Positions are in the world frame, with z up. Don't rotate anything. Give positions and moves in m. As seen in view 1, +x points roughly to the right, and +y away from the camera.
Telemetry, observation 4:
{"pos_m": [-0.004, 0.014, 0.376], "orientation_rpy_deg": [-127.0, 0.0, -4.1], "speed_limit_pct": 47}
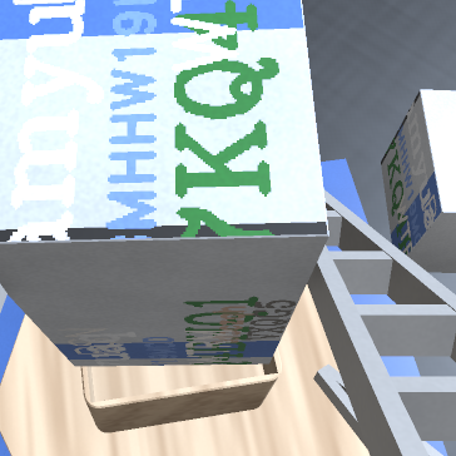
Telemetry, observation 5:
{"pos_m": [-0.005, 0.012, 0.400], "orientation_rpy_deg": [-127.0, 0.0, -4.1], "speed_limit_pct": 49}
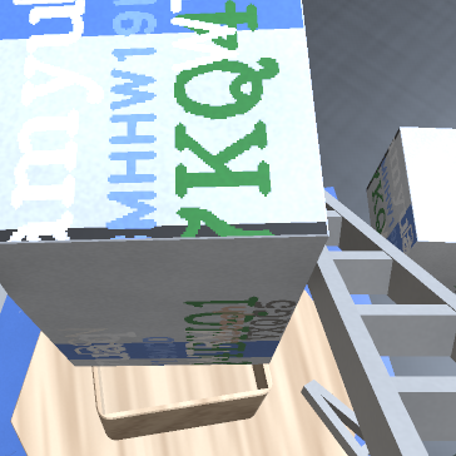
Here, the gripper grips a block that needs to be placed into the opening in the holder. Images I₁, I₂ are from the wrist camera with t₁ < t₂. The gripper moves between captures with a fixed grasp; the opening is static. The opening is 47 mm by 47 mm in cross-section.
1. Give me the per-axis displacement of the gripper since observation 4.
[-0.001, -0.002, 0.024]
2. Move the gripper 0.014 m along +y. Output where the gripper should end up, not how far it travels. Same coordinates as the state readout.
[-0.005, 0.026, 0.400]
